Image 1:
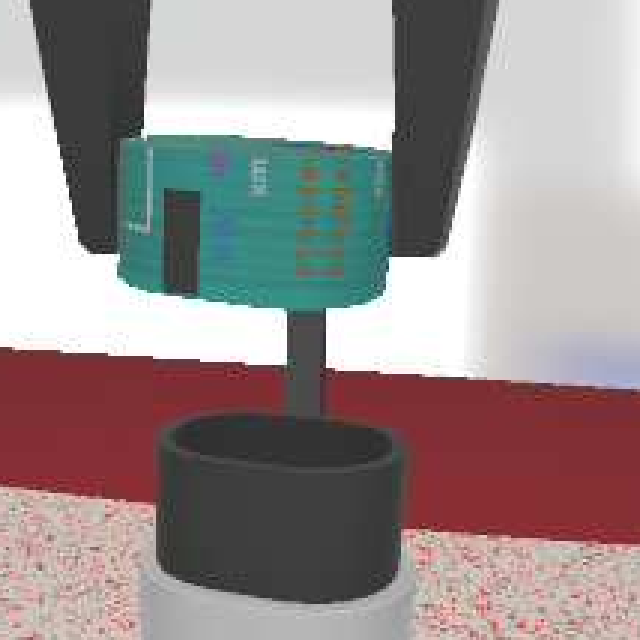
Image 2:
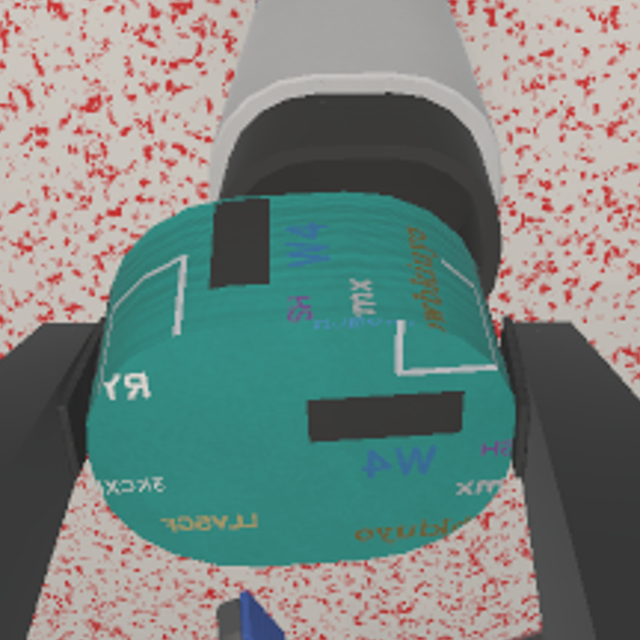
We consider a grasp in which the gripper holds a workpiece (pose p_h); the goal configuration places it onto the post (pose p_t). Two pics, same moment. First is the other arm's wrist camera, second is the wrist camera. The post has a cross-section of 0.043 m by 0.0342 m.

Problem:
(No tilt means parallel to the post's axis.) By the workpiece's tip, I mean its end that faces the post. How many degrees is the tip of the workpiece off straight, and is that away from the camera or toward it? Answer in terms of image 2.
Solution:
6.2°, toward the camera
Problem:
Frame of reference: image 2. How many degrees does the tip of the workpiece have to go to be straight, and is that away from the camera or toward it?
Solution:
6.2°, away from the camera
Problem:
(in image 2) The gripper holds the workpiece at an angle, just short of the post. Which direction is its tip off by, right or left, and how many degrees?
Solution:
Left, 3.9 degrees
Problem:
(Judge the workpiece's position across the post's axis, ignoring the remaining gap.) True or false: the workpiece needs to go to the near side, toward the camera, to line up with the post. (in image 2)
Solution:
False
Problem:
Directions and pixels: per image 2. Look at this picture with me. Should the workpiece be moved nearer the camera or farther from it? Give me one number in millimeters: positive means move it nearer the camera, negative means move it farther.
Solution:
-4 mm
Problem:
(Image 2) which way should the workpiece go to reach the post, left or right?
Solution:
right
